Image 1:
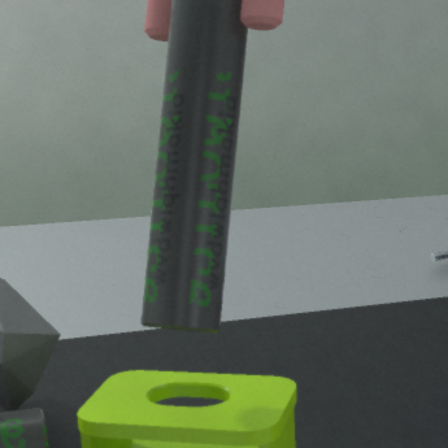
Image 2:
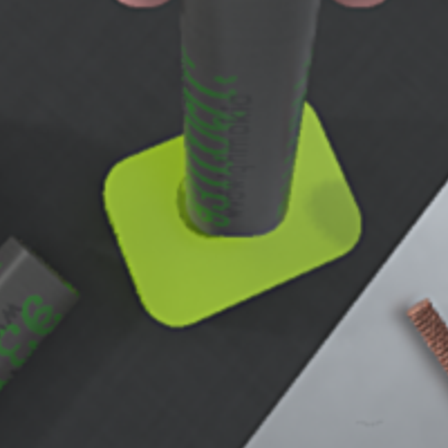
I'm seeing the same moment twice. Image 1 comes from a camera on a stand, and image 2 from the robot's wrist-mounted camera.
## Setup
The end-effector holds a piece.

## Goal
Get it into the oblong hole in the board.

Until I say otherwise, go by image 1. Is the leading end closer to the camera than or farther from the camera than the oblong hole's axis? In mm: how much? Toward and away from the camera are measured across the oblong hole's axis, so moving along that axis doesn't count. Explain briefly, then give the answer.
Leading end at [179, 329], oblong hole at [188, 394]
Gap along the axis ≈ 21.9 mm
Pushed straight in, it lands at [183, 397]
Its miss has a component of 3.1 px closer to the camera
Scale that way ≈ 1.17 px/mm
Offset = 3.1 / 1.17 = 2.6 mm
So: closer, 2.6 mm
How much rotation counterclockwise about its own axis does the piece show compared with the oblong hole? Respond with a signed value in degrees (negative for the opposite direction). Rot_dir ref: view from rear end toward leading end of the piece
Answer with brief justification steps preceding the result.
Across its leading end, its midline runs from [150, 327] to [210, 332]
Matched to the oblong hole, that would run from [142, 326] to [217, 333]
So it's rolled about 24° clockwise
So: -24
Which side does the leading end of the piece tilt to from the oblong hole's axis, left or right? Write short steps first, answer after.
Leading end at [179, 329]
50 mm back along its center line: [195, 165]
If it were straight, that would be at [169, 166]
The difference has a component of 26.1 px right
At about 3.37 px/mm, that's 26.1 / 3.37 = 7.7 mm
Its rear end leans asin(7.7 / 50) = 9° that way, so its leading end points left
So: left
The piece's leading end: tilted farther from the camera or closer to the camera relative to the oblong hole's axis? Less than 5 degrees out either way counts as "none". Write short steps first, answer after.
If it were straight, the piece would be seen about 72° from end-on
It's seen about 91° from end-on
Its rear end leans 91 - 72 = 19° farther from the camera, so its leading end points closer to the camera
So: closer
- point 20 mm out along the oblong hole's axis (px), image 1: [185, 332]
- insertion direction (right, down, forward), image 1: [0.07, 0.96, 0.27]
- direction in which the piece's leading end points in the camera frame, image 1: [-0.10, 0.99, -0.05]
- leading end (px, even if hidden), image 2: [237, 201]
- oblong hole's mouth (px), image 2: [225, 195]
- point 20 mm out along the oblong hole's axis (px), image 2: [234, 189]
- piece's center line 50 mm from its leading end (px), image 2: [243, 102]
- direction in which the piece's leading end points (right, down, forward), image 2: [0.00, 0.60, 0.80]
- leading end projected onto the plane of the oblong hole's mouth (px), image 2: [227, 207]
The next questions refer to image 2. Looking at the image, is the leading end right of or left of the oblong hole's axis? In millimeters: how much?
right, 0.4 mm
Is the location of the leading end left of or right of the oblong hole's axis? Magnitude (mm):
right, 0.4 mm
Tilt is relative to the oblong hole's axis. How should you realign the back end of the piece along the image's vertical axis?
Tilt it down
